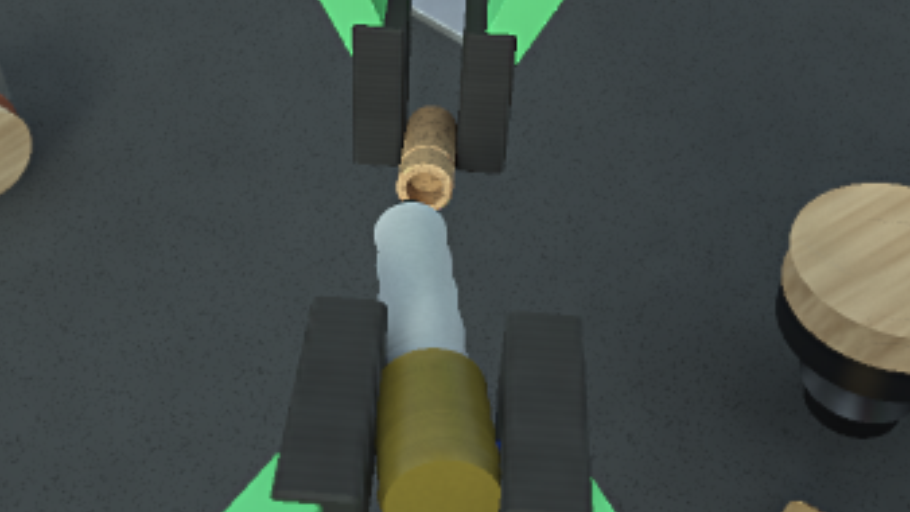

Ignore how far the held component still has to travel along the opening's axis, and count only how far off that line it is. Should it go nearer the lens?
No
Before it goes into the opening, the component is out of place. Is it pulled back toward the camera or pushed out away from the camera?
Pulled back
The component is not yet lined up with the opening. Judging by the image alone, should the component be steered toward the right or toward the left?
Toward the right
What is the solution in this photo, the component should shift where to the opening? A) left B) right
B
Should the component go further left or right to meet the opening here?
right
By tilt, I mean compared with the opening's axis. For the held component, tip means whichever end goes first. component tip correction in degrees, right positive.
8
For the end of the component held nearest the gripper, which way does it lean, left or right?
right
